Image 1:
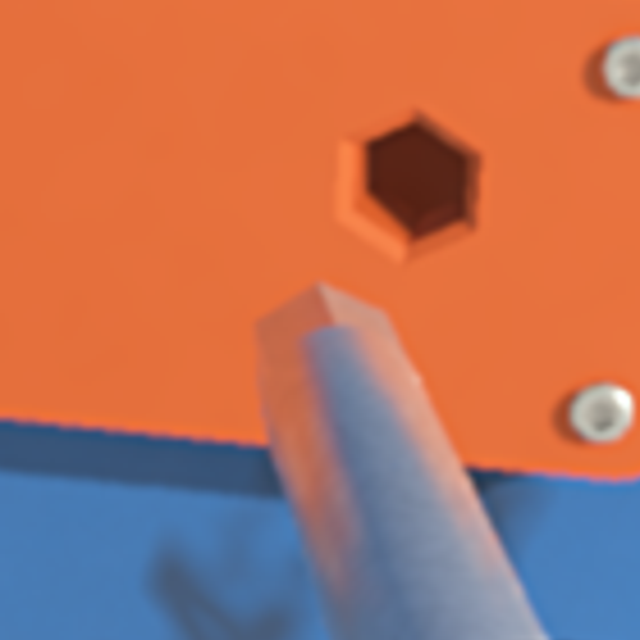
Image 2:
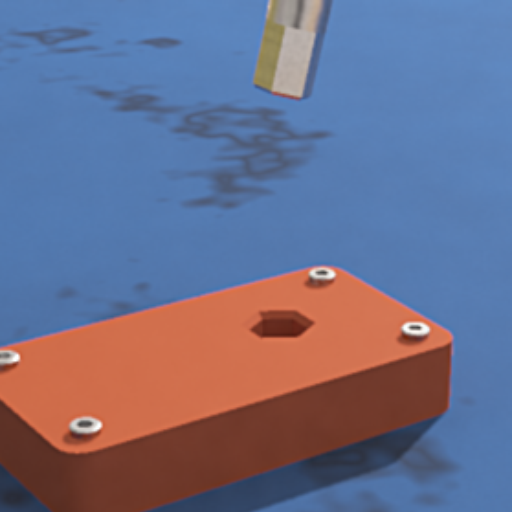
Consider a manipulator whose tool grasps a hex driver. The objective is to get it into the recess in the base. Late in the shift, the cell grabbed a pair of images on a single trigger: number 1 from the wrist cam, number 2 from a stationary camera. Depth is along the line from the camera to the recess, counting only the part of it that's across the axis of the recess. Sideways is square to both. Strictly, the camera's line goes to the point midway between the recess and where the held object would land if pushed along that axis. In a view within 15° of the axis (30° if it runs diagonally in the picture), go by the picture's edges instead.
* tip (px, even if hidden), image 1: (320, 350)
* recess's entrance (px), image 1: (408, 186)
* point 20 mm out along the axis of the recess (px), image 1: (367, 250)
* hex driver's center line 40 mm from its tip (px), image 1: (416, 593)
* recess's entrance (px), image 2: (278, 323)
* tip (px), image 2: (281, 93)
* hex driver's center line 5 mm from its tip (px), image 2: (288, 59)
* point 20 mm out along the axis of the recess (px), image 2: (276, 206)
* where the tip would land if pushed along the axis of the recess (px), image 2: (284, 327)
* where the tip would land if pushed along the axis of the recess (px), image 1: (407, 208)
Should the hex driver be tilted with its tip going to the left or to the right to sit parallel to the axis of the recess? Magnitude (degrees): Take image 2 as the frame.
right, 13°
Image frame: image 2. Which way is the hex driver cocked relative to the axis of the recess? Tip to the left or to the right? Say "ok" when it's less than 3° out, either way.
left
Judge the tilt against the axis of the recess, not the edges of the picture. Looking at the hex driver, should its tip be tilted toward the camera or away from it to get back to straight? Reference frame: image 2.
away
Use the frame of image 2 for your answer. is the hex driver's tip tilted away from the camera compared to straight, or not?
no
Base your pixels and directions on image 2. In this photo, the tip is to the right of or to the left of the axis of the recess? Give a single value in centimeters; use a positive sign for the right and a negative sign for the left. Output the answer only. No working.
0.10
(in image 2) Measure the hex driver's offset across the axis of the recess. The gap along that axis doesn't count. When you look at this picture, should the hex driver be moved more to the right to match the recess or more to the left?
left
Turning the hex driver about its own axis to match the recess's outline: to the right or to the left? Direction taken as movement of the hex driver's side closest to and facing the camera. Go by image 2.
left
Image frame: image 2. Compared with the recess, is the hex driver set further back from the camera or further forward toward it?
Further forward
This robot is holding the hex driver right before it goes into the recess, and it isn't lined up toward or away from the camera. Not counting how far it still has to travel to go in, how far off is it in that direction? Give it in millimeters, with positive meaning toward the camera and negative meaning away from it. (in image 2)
+1.5 mm
